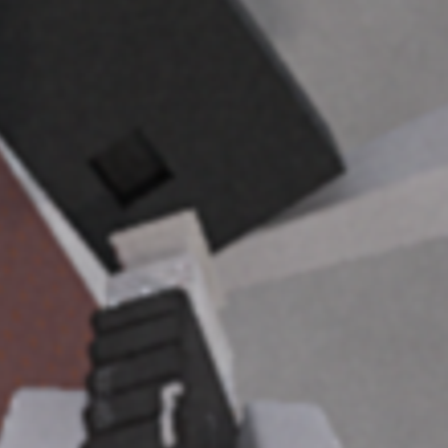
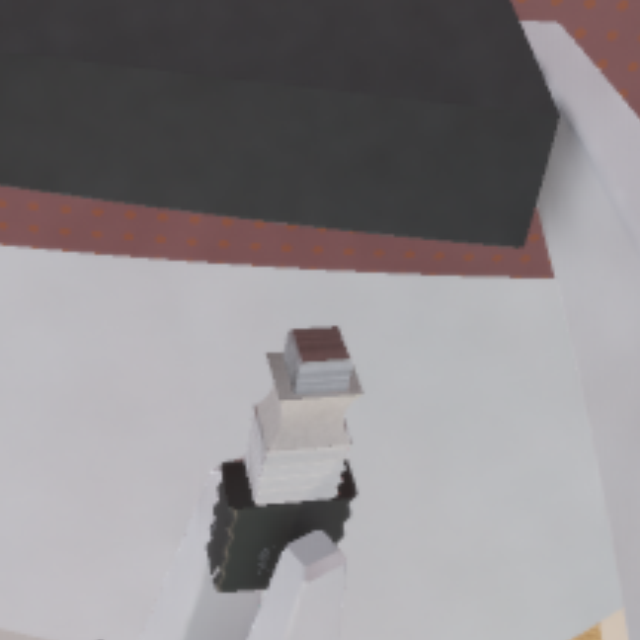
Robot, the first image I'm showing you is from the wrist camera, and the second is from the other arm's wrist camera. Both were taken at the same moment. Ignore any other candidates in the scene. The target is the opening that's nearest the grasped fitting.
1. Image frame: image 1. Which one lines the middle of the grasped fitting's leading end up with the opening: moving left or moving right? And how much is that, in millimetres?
3.8 mm left
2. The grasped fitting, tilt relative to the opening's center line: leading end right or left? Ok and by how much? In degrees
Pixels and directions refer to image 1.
2° right
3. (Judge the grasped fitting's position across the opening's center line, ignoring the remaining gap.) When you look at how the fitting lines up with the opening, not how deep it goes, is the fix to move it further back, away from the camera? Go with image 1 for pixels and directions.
Yes
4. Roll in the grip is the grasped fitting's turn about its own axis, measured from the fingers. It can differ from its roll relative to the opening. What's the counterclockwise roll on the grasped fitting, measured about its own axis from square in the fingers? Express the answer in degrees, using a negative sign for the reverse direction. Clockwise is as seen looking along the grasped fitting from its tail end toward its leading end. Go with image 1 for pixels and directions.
24
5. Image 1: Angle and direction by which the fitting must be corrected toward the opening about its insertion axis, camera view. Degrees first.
15° counterclockwise
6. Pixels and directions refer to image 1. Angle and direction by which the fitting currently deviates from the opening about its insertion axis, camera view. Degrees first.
15° clockwise
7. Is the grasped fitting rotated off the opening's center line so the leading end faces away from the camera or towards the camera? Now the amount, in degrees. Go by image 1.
1° towards
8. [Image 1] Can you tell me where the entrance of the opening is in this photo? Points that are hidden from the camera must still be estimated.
[130, 169]
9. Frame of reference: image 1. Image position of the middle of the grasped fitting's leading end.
[169, 246]
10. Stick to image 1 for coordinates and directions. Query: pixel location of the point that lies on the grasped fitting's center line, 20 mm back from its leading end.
[170, 340]
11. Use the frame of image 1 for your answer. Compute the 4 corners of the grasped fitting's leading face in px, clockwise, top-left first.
[131, 230], [187, 212], [206, 263], [151, 280]
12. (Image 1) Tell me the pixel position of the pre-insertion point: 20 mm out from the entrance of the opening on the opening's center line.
[134, 236]
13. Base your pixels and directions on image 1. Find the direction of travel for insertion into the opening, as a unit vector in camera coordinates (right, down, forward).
[0.11, -0.50, 0.86]
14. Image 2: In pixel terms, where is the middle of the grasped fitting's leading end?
[320, 343]
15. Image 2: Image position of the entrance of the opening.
[362, 130]
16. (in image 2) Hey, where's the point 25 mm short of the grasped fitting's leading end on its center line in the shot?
[292, 466]
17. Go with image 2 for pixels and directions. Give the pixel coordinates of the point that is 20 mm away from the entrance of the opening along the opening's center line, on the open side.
[337, 264]
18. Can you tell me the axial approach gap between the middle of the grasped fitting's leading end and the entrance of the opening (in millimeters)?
29.7
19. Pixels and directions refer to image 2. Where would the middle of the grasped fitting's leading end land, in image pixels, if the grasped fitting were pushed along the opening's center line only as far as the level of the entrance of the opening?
[359, 149]
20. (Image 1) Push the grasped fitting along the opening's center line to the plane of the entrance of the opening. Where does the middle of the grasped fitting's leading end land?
[158, 146]
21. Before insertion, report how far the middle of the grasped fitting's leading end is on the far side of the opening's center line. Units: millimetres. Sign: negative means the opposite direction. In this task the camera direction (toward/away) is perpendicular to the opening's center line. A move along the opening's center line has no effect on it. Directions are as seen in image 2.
-4.8
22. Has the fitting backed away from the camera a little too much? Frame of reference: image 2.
No
